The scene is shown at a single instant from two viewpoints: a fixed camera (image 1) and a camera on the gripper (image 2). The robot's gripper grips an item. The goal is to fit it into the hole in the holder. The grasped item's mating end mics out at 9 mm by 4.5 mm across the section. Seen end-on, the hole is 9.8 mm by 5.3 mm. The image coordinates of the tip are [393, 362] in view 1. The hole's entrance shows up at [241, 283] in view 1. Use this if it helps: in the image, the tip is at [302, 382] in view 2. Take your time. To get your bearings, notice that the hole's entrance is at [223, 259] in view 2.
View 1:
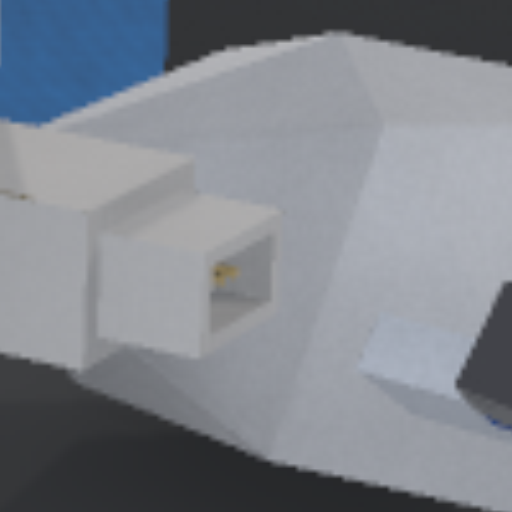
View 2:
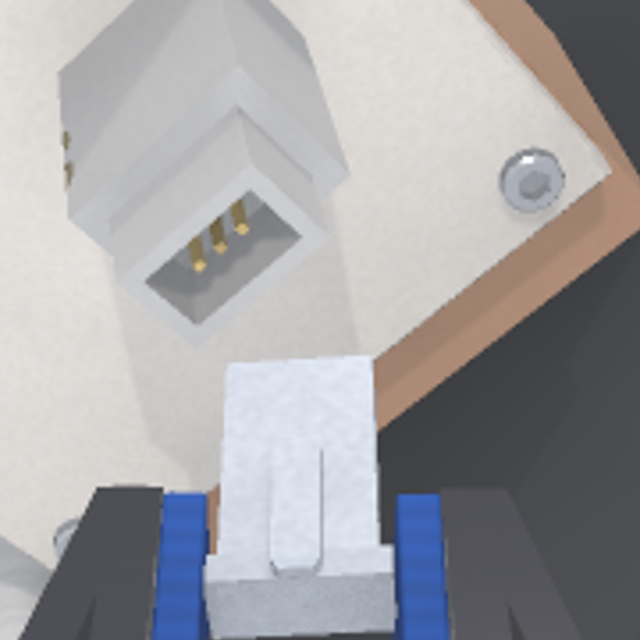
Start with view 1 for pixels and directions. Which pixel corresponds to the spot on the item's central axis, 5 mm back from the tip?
[450, 379]

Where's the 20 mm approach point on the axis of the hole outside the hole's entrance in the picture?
[495, 336]

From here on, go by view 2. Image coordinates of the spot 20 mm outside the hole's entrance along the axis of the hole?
[259, 441]

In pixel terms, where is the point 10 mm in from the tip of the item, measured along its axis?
[301, 497]

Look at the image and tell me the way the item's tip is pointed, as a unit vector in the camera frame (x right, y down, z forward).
[0.01, -0.73, 0.68]

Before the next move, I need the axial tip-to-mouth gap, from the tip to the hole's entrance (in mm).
12

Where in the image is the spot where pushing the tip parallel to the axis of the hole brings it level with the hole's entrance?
[277, 282]

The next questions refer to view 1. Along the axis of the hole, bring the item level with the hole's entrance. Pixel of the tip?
[247, 332]

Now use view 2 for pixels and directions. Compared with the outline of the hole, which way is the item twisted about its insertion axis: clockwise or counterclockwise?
It's twisted clockwise.

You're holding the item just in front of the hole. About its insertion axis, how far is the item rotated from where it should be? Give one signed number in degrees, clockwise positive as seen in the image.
+36°

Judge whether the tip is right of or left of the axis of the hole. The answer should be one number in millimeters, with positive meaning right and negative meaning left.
3

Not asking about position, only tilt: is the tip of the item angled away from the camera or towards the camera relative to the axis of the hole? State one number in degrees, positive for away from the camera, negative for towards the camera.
-5

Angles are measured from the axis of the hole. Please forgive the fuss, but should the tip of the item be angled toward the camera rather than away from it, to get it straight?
No

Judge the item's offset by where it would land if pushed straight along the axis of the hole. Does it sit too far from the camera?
Yes.

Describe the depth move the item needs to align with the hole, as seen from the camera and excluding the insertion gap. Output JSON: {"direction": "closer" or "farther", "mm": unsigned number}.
{"direction": "closer", "mm": 3}

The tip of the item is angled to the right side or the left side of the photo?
It is angled to the right side.

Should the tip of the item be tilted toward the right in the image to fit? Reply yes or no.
no
